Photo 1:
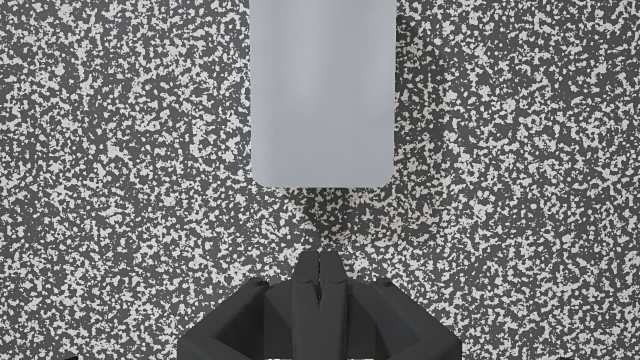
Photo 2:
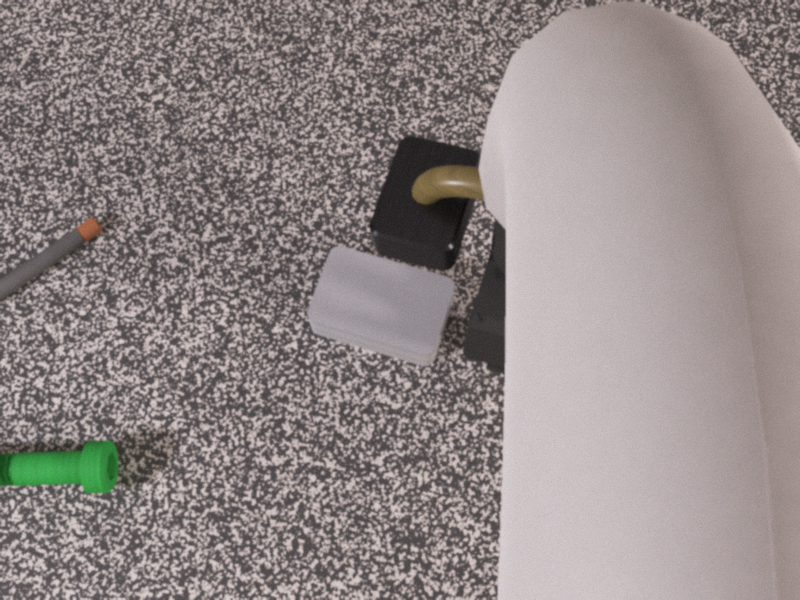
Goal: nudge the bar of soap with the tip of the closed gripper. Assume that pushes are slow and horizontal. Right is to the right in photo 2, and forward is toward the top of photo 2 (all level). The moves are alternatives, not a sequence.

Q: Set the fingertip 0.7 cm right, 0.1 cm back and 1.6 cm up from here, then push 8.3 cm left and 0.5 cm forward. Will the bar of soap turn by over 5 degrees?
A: Yes.

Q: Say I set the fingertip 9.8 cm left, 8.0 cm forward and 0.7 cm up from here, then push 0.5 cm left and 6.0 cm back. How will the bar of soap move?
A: It slides, and turns counterclockwise by about 40° (seen from above).

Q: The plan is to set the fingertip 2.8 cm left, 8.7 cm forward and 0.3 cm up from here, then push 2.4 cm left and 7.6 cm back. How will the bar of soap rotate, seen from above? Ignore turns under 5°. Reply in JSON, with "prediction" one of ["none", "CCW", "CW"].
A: {"prediction": "CW"}
